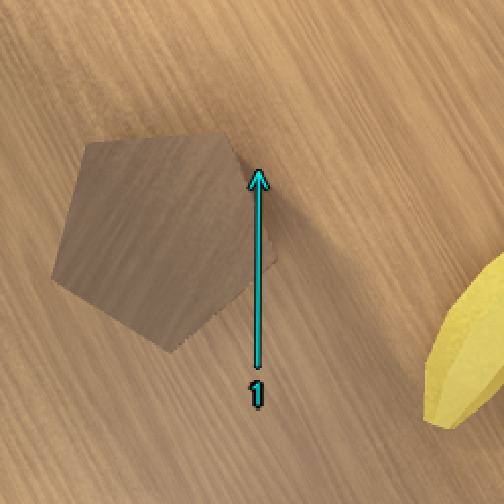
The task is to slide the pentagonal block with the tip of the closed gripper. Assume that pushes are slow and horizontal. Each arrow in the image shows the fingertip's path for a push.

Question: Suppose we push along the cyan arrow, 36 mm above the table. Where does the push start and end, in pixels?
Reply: From (257, 366) to (258, 171)

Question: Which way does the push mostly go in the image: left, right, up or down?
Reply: up

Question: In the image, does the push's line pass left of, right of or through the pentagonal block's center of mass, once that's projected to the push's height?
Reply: Right of it

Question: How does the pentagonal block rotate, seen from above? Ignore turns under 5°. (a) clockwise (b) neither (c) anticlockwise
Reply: c
